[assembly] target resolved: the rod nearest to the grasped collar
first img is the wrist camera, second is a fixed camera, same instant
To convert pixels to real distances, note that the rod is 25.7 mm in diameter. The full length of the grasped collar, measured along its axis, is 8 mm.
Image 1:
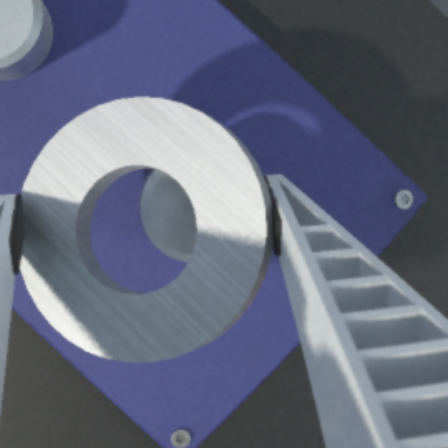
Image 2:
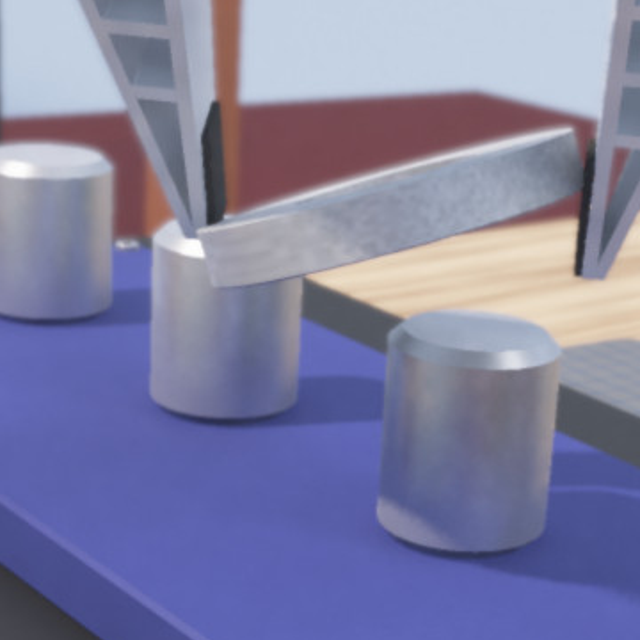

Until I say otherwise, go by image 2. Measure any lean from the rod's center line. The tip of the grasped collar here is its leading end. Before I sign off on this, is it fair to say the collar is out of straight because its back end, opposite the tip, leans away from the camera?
Yes

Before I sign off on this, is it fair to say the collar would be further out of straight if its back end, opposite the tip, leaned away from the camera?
Yes

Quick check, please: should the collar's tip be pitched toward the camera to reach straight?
No

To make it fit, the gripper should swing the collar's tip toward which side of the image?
Left

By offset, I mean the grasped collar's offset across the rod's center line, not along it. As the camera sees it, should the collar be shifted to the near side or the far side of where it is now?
the far side

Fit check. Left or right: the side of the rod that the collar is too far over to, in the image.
Left

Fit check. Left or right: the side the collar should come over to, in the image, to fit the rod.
Right

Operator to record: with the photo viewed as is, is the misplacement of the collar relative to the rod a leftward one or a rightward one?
Leftward
